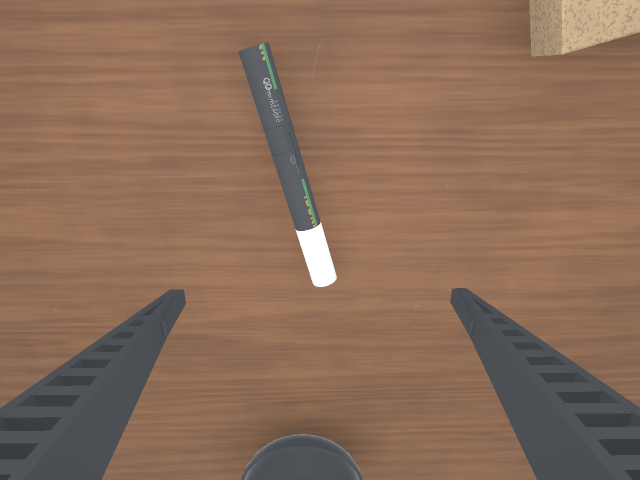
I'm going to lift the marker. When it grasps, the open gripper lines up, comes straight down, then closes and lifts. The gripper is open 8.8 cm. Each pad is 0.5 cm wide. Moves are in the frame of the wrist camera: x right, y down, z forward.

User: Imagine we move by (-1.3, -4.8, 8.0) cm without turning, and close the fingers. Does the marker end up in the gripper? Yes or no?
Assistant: No

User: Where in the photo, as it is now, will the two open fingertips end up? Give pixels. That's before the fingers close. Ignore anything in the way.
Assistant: (213, 186) and (375, 186)

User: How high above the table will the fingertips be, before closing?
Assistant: 2.2 cm

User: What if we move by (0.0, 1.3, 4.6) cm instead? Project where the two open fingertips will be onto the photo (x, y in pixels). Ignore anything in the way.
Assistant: (221, 310) and (415, 309)

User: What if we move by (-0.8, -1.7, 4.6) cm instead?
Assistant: (203, 243) and (397, 243)
